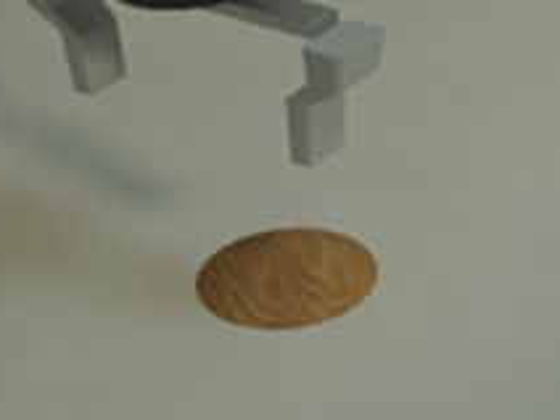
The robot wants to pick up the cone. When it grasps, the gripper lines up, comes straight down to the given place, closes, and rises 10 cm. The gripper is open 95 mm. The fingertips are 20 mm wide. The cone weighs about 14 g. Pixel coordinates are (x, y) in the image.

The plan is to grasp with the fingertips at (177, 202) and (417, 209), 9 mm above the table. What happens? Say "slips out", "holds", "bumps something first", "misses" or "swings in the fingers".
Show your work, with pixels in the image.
Way in: clear.
Between the pads: nothing. They close 4 mm short of it.
Answer: misses
